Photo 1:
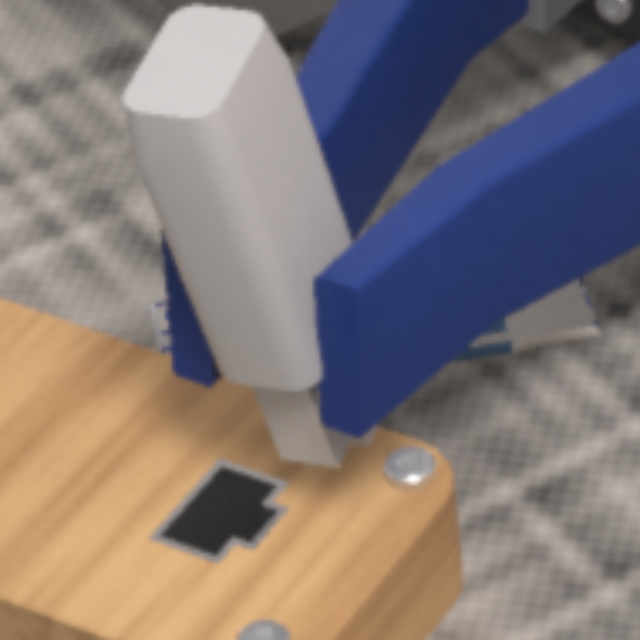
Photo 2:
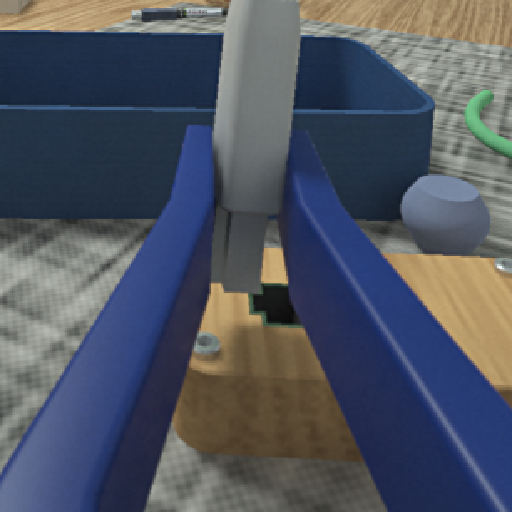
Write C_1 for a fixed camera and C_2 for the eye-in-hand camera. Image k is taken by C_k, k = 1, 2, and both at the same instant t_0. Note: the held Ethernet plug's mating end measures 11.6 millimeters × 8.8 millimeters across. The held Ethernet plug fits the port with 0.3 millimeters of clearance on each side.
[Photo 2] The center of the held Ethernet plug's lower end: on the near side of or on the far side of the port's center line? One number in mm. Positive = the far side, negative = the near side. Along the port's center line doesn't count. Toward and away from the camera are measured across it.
-9.1
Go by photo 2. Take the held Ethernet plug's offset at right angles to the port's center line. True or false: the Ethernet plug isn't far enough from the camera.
True
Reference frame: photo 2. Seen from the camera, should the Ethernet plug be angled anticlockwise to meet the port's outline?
No
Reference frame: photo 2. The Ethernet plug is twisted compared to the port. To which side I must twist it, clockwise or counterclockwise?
Clockwise
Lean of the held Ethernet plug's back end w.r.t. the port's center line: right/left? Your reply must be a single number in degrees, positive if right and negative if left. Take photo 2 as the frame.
+3
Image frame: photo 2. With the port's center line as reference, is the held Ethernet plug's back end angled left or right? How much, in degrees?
3° right
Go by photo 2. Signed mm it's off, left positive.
9.3 mm
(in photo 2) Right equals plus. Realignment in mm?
9.3 mm
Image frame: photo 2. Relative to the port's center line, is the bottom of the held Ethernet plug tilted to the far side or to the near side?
near side
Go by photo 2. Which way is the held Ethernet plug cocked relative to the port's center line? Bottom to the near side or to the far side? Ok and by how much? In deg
10° to the near side
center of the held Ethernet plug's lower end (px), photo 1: [330, 423]
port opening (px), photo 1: [219, 510]
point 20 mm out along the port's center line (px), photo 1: [196, 372]
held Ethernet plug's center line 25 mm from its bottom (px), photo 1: [270, 264]
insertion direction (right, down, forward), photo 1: [-0.02, 0.74, 0.68]
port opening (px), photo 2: [281, 304]
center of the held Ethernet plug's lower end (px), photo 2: [234, 279]
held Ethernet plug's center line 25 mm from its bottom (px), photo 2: [248, 146]
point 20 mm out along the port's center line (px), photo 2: [287, 211]
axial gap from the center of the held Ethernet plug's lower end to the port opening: 10.2 mm
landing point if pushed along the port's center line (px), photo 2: [232, 328]
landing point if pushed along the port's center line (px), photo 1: [339, 493]
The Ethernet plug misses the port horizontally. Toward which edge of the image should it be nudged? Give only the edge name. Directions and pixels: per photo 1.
left
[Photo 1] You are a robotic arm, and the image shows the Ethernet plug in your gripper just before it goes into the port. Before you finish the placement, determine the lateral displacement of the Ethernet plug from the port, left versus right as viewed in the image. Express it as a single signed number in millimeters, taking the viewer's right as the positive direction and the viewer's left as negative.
+13.0 mm
